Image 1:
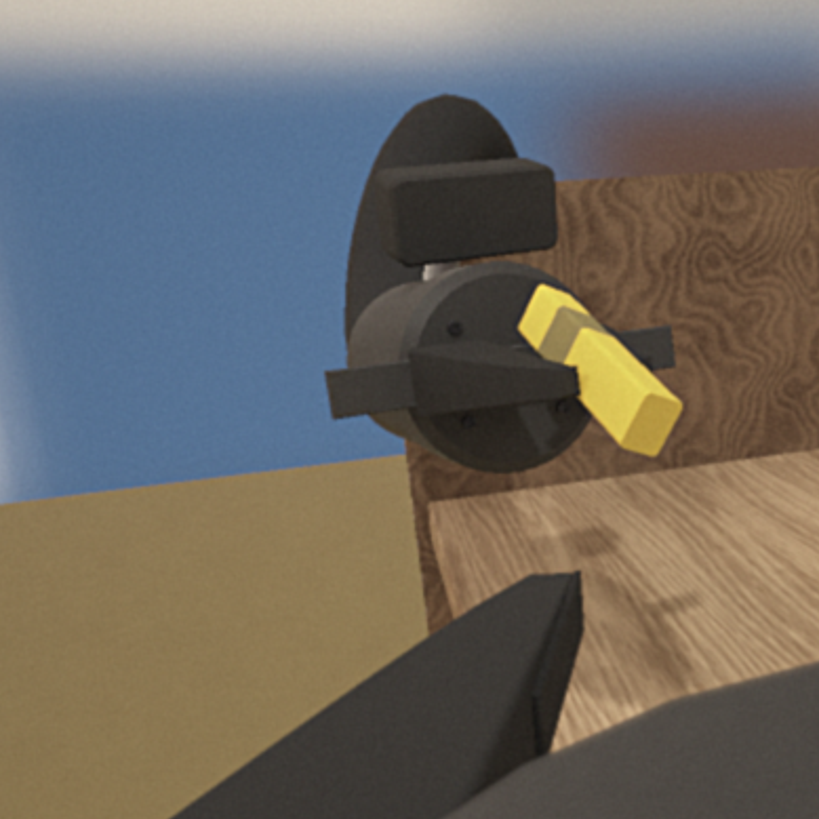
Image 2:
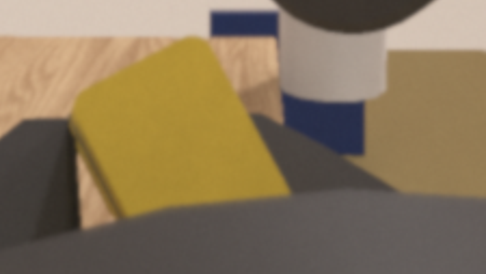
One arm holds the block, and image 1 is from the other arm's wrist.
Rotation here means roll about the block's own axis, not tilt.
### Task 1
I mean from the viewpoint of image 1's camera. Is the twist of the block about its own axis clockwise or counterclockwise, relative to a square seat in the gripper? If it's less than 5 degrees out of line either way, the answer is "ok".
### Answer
Clockwise
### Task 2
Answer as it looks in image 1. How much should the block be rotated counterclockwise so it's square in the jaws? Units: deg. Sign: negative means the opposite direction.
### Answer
26
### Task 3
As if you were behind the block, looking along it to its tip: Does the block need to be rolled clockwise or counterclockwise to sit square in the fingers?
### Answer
Clockwise
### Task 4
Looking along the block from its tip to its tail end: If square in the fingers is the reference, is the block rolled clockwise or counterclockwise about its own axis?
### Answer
Clockwise
